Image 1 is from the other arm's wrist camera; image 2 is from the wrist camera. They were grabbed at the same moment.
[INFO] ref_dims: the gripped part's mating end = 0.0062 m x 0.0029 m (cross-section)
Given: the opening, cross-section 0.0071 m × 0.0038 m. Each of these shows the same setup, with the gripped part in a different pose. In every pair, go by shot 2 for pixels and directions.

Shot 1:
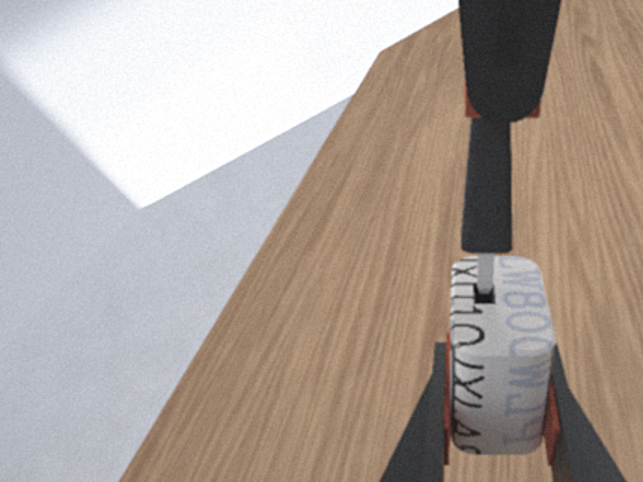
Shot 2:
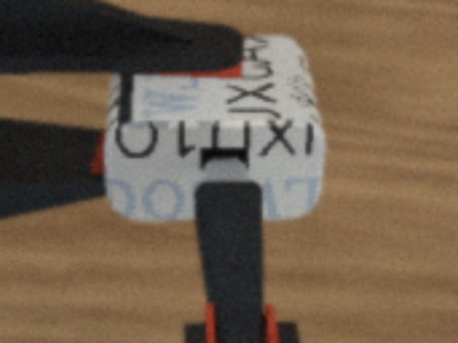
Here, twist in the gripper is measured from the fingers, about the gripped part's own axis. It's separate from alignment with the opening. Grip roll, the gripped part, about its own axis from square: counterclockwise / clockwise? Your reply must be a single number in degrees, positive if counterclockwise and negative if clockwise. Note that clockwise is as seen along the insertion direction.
0
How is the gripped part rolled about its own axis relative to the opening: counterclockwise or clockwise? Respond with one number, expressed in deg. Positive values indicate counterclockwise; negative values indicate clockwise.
0
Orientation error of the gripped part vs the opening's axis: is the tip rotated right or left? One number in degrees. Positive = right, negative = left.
0
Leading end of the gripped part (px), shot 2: (224, 163)
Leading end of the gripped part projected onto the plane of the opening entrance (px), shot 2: (224, 159)
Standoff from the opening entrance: 0.1 cm

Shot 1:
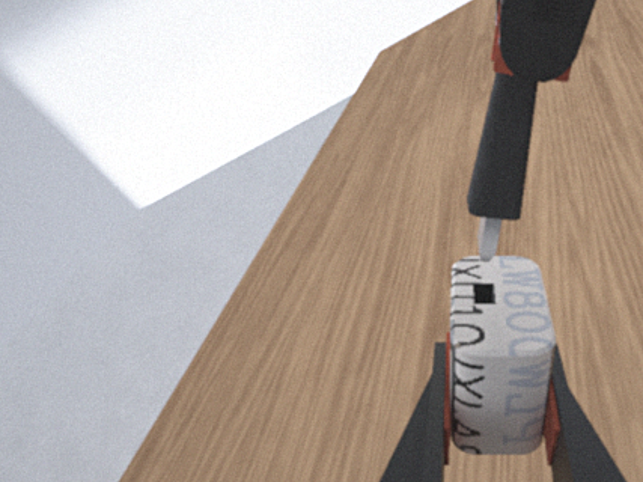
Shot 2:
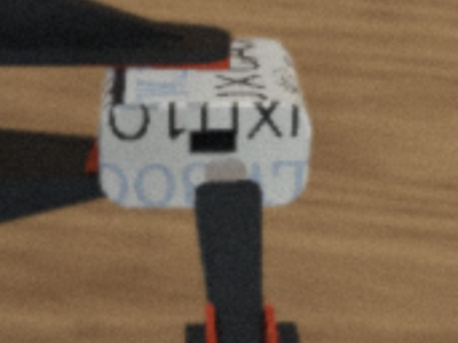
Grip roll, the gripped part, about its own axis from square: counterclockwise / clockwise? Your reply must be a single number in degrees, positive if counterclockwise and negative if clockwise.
3
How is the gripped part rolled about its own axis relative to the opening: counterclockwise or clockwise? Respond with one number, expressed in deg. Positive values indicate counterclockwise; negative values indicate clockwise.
3
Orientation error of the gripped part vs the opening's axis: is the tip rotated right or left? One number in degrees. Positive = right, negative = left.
1
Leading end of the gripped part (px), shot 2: (224, 163)
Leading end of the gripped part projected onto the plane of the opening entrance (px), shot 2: (221, 140)
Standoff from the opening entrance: 0.8 cm

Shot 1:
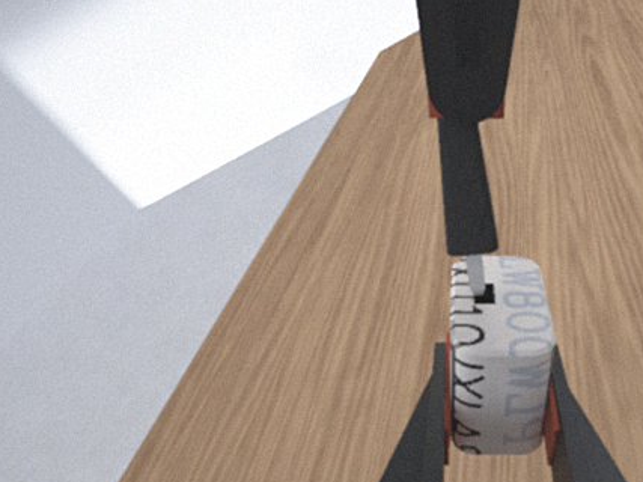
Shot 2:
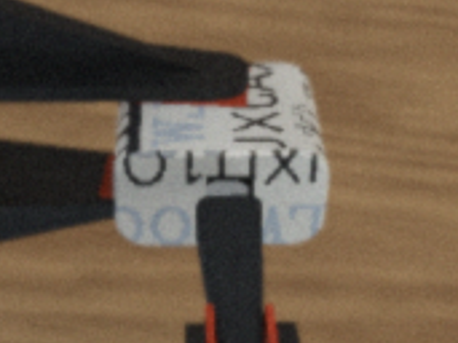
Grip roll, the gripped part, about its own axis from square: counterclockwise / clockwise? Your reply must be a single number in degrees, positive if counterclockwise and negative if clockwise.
0
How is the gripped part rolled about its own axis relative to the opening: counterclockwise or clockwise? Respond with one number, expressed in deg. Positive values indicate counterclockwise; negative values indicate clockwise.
0
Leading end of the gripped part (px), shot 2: (225, 186)
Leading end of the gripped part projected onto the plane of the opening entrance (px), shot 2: (225, 180)
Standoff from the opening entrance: 0.1 cm

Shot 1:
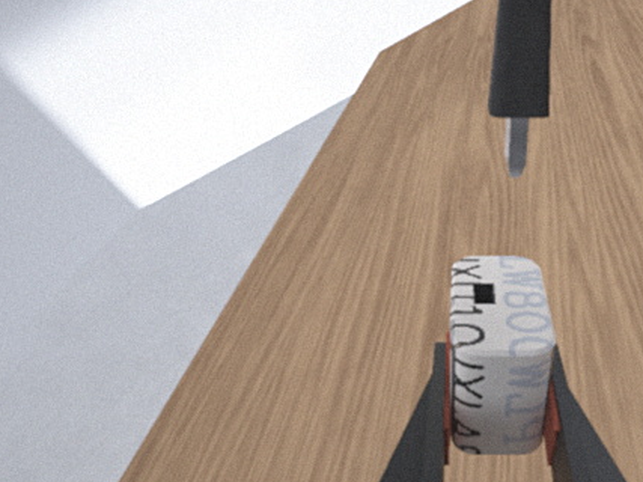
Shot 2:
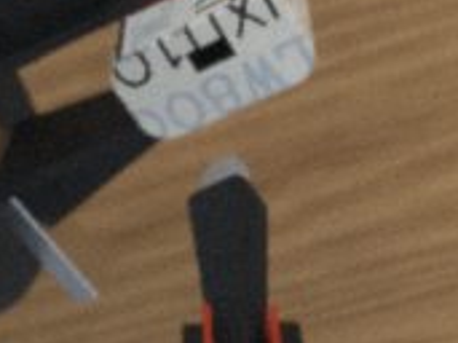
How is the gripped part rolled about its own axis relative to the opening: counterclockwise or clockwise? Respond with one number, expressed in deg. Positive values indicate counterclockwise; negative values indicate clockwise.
2
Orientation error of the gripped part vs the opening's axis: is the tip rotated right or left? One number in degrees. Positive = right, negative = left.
-2
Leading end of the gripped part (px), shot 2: (224, 163)
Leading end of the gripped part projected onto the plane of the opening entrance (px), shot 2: (222, 74)
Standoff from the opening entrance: 2.5 cm
